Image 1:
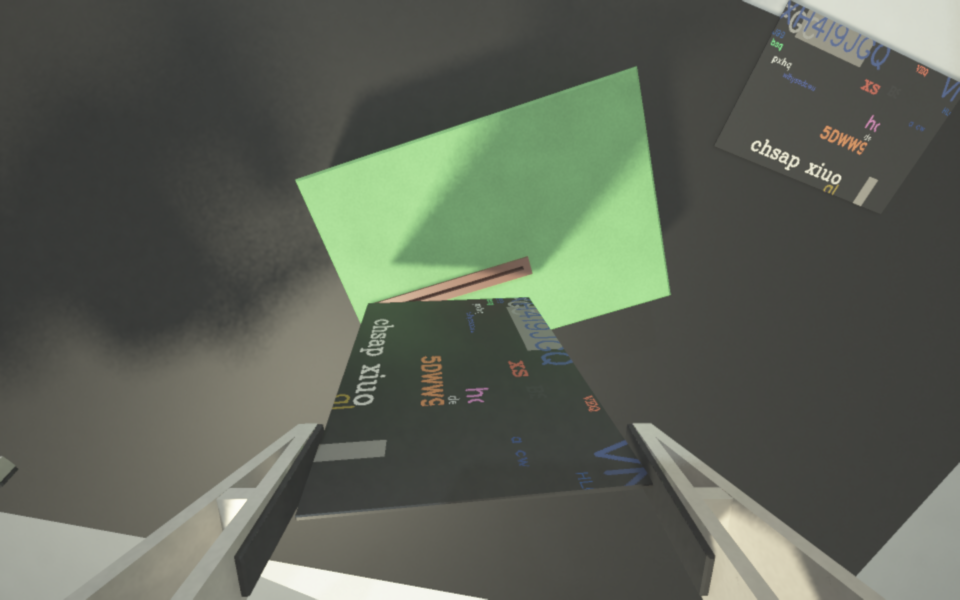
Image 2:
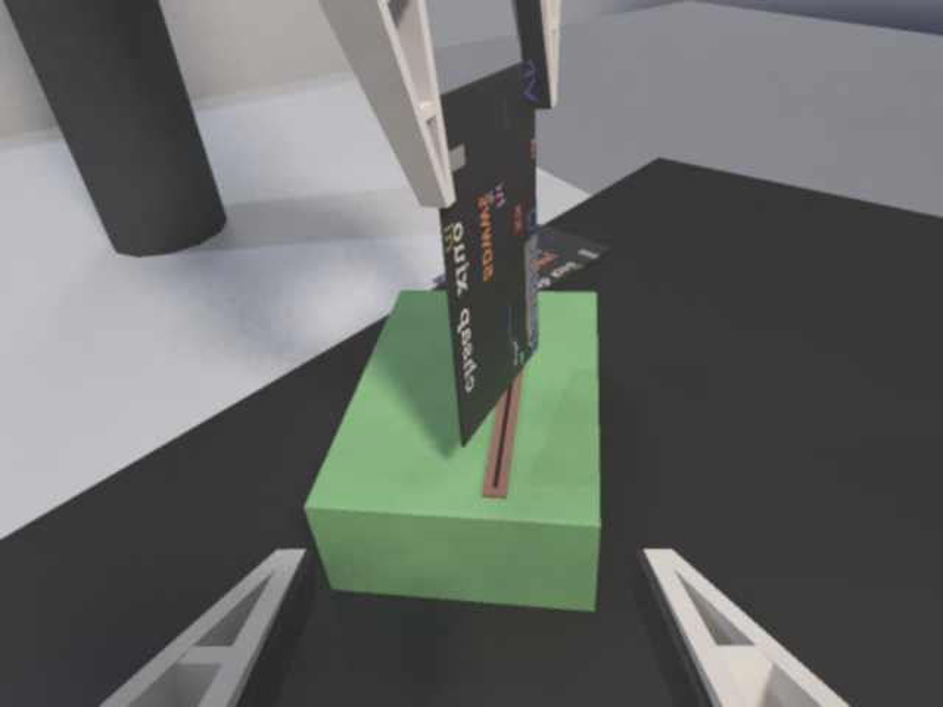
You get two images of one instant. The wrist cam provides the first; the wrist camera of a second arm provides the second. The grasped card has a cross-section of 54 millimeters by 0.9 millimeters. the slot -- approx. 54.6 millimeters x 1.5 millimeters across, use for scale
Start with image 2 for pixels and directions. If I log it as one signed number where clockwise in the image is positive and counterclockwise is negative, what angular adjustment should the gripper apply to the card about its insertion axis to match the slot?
-17°
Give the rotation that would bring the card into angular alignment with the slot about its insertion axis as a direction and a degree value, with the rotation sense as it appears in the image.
anticlockwise 17 deg
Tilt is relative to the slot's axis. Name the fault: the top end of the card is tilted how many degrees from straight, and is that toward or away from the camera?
5 degrees away from the camera
